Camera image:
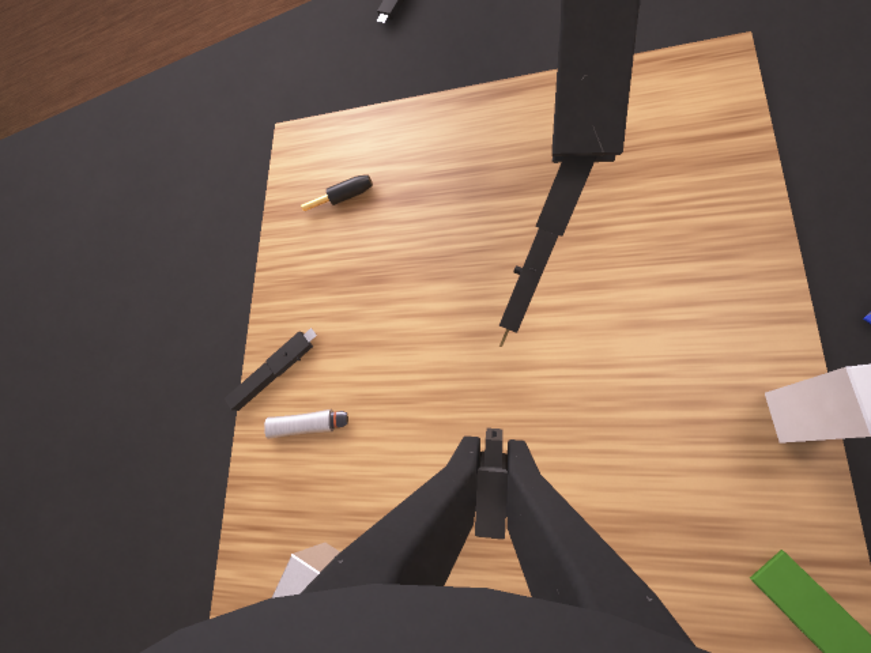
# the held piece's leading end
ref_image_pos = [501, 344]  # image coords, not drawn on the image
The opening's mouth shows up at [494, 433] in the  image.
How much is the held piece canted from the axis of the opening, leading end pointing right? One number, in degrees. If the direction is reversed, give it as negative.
-19.0

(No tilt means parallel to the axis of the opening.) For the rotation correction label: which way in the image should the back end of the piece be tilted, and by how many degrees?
Left, 19.0°

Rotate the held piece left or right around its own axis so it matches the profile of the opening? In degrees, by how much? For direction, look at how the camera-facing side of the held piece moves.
Unclear from this view: somewhere between 9.0 degrees left and 19.0 degrees right. A closer look or another angle would help.

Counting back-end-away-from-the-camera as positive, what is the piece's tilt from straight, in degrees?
-12.1 degrees

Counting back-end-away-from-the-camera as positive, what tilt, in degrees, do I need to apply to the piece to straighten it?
12.1 degrees

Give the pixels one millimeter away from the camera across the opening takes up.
1.2

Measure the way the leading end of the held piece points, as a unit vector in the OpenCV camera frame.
[-0.33, 0.90, 0.30]

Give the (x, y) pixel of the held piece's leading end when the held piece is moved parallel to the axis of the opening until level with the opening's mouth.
[497, 431]

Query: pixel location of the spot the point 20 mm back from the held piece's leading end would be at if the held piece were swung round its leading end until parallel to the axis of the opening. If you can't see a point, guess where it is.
[505, 265]
